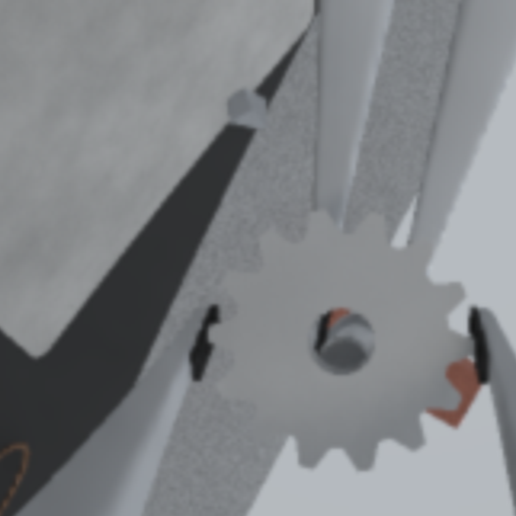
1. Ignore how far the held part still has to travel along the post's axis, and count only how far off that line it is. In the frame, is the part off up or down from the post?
up
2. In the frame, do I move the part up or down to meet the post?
down
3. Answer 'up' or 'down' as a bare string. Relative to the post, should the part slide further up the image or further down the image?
down
